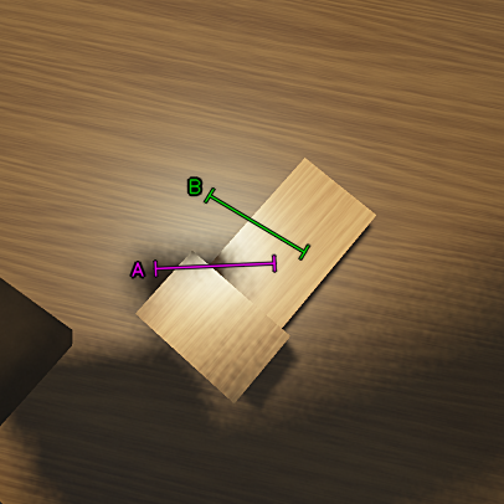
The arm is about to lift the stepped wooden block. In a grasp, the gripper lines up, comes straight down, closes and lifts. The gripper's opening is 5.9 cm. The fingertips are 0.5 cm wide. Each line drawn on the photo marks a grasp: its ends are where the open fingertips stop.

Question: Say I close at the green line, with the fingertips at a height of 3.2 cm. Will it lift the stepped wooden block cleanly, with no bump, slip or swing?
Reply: No.
